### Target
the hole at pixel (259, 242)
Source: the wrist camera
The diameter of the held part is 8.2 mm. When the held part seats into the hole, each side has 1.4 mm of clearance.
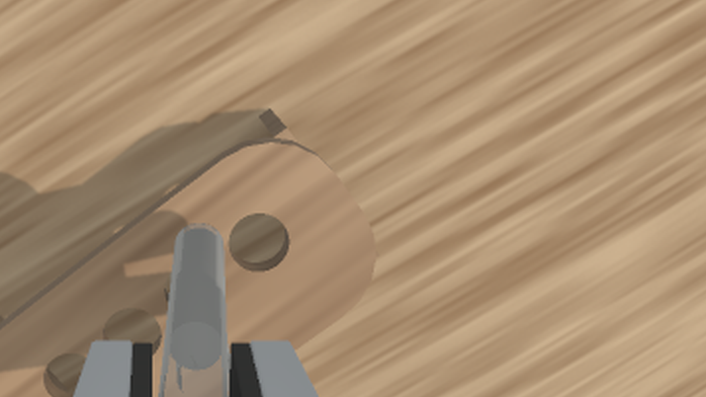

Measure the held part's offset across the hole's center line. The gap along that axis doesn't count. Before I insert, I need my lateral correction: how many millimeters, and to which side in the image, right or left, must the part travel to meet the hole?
10.1 mm, right
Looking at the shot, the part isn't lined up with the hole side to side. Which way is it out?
Left
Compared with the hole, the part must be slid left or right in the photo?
Right
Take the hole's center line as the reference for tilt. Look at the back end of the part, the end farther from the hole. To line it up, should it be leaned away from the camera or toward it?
Toward it
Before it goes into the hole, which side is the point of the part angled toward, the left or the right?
It's angled toward the right.
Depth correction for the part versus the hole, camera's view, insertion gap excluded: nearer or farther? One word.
farther
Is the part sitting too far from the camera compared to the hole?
No
